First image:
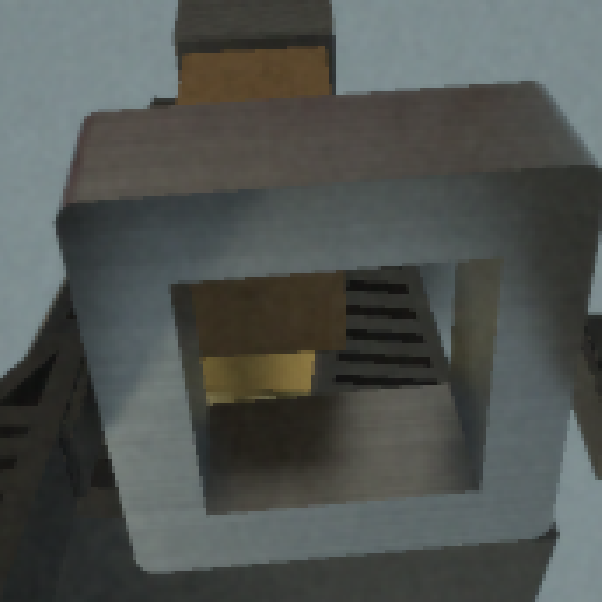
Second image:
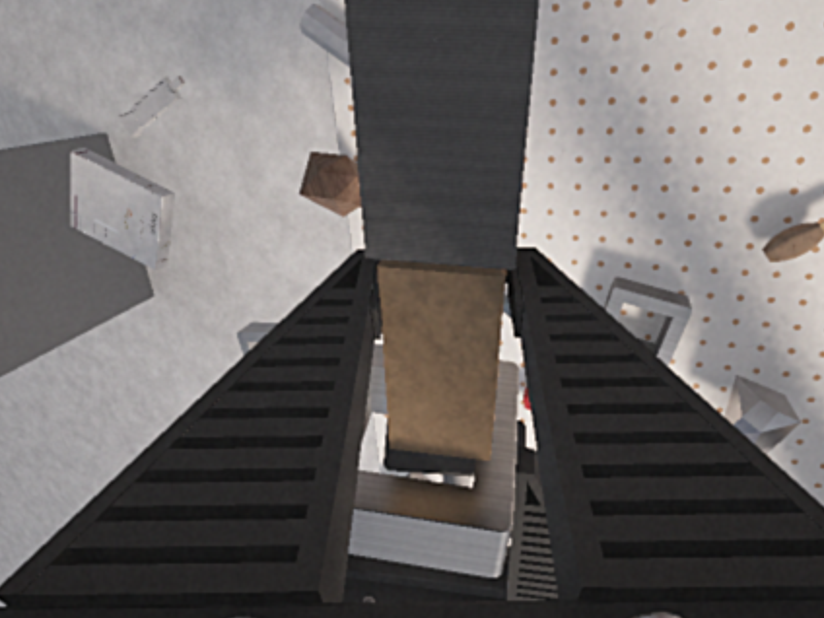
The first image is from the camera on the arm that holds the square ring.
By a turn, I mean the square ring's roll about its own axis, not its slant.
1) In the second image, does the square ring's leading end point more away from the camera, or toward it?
toward
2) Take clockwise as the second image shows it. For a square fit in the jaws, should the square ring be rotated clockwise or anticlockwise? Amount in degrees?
0.0°
